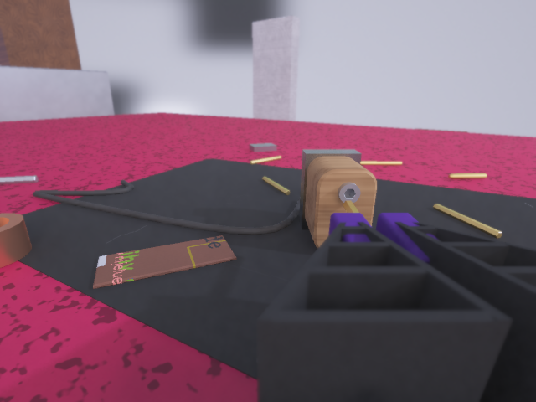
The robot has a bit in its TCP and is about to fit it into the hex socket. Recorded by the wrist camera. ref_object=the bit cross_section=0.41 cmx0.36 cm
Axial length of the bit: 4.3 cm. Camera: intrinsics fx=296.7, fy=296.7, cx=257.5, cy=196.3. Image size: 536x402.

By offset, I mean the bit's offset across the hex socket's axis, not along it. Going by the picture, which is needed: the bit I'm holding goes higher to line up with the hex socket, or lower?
higher

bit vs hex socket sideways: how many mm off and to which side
3.5 mm, left

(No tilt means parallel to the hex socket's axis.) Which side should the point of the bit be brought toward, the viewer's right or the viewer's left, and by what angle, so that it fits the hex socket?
The viewer's left, 5°

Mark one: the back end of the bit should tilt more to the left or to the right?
right

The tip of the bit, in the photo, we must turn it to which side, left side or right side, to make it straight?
left
